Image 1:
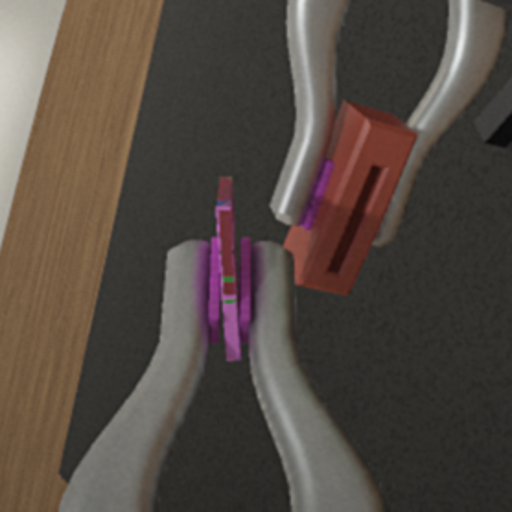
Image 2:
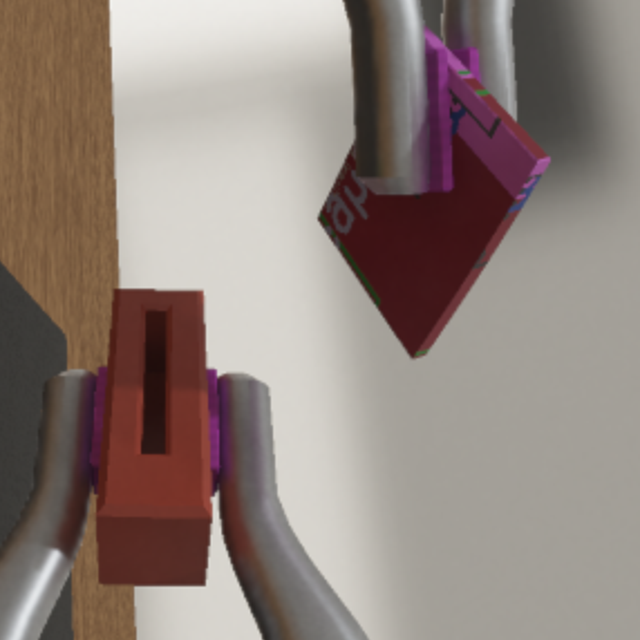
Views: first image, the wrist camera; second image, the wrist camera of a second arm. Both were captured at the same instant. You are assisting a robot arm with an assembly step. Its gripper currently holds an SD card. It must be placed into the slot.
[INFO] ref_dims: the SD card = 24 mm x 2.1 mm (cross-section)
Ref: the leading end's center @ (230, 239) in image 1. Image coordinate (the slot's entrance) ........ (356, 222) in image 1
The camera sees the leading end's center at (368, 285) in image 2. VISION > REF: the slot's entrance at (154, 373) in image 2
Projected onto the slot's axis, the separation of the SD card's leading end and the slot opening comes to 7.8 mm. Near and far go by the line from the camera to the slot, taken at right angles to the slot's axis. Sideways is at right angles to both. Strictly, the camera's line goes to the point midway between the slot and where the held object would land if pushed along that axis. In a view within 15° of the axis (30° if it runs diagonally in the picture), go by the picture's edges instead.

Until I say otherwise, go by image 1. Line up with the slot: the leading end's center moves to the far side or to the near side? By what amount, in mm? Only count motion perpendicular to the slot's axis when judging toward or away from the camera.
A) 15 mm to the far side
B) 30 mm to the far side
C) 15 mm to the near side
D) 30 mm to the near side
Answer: A
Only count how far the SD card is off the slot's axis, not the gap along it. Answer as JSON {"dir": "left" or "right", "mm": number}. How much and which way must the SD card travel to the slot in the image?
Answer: {"dir": "right", "mm": 22}
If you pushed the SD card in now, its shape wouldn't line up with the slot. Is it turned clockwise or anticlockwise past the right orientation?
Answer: It's turned anticlockwise past it.
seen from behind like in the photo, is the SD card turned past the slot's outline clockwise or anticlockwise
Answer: anticlockwise
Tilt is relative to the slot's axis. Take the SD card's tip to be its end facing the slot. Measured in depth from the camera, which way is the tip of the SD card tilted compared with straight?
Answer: Away from the camera
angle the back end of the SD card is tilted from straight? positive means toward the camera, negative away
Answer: +15°
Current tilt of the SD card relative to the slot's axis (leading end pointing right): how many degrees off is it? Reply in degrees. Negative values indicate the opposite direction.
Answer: +2
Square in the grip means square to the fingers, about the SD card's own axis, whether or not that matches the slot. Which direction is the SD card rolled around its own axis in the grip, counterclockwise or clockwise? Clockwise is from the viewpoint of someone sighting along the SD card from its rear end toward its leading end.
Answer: counterclockwise
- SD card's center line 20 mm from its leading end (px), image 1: (229, 266)
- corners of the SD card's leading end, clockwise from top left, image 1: (220, 177), (231, 176), (239, 299), (228, 299)
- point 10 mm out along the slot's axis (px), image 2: (156, 315)
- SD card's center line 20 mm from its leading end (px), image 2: (432, 169)
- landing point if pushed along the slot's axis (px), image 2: (360, 330)
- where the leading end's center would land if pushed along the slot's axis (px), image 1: (223, 222)
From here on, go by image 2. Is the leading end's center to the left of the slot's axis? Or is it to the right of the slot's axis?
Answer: right
